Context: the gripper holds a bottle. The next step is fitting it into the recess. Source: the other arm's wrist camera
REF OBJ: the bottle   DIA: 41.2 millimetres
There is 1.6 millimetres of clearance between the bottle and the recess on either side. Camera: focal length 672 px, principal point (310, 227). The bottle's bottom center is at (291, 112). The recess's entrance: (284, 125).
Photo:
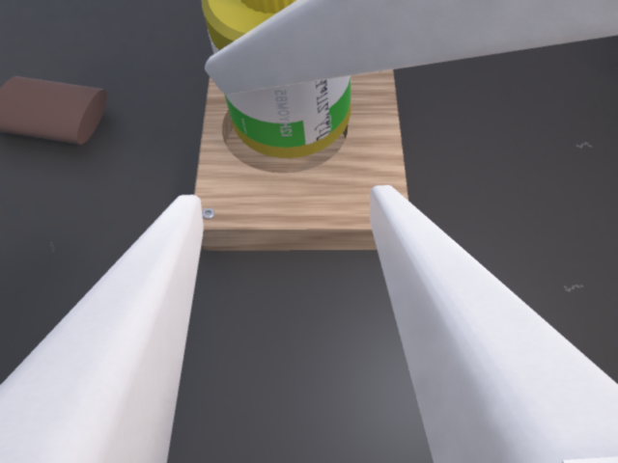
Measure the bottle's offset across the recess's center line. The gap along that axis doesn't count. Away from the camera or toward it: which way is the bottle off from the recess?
toward

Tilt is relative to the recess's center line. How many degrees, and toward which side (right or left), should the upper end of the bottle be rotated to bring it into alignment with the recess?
4° to the right

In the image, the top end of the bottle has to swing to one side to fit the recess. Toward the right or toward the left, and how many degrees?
Toward the right, 4°

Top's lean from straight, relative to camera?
7° toward the camera.

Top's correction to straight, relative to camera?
7° away from the camera.
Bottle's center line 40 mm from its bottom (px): (279, 25)
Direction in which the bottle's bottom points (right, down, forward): [0.06, 0.49, 0.87]
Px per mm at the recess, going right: 2.8
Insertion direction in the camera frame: [0.00, 0.60, 0.80]

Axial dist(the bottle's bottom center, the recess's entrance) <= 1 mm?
No
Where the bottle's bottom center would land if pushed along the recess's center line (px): (291, 127)
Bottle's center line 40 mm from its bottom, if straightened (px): (287, 13)
